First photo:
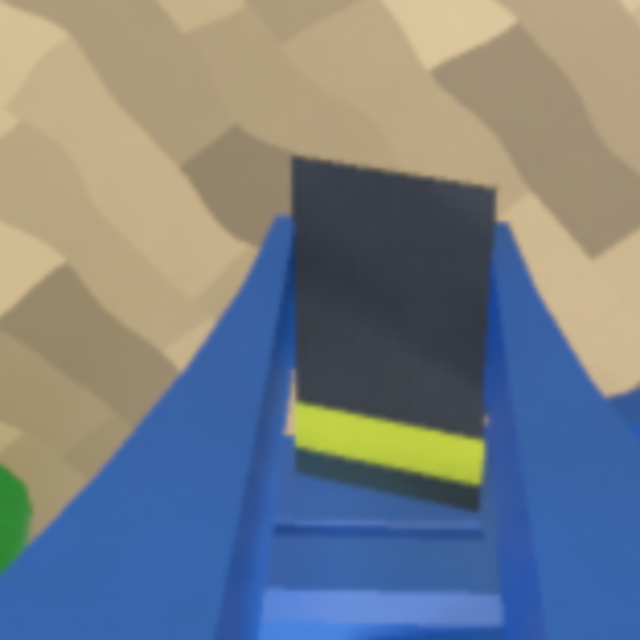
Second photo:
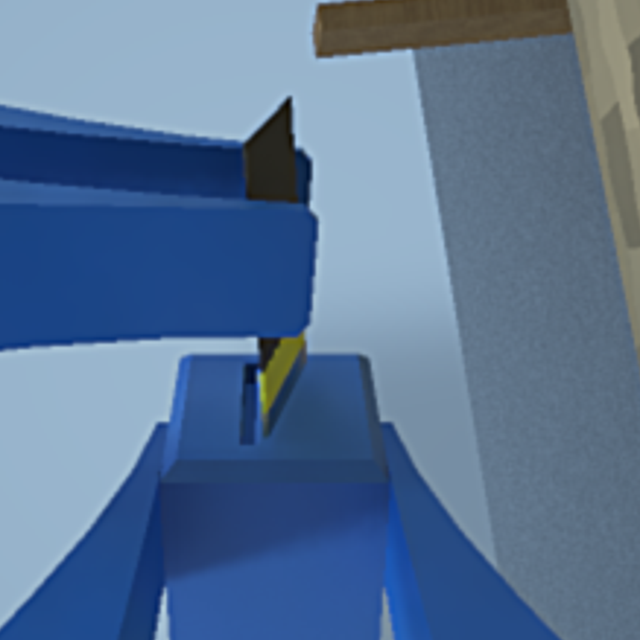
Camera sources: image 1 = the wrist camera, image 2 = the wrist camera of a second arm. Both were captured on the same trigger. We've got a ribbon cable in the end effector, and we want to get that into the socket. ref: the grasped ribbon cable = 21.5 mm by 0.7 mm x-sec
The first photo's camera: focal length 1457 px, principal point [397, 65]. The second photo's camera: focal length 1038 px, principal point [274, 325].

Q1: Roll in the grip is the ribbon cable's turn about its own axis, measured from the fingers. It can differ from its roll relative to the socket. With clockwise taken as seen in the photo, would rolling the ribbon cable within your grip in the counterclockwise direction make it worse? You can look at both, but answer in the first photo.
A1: No
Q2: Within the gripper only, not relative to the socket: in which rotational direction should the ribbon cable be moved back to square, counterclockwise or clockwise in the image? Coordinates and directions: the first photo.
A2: Counterclockwise
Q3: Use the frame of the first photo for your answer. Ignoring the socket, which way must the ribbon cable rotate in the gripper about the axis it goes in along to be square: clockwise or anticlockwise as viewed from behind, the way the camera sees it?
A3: anticlockwise
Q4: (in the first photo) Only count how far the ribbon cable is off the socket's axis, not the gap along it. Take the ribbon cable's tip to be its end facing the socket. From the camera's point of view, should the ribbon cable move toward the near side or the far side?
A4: Toward the near side.
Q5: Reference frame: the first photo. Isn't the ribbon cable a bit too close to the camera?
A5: No
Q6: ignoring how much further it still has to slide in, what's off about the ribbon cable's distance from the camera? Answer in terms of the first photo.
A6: it's too far
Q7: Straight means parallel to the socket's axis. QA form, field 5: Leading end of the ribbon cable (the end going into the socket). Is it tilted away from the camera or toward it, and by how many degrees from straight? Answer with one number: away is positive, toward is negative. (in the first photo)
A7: 3°
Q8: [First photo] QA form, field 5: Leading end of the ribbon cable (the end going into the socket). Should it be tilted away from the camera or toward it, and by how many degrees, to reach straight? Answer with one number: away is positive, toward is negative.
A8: -3°
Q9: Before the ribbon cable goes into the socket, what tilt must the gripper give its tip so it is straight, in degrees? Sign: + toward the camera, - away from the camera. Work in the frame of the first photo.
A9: +3°
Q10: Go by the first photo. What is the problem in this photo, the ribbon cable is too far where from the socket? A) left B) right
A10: B
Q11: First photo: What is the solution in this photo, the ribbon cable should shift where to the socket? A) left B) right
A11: A
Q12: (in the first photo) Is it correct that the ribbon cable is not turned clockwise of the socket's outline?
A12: No
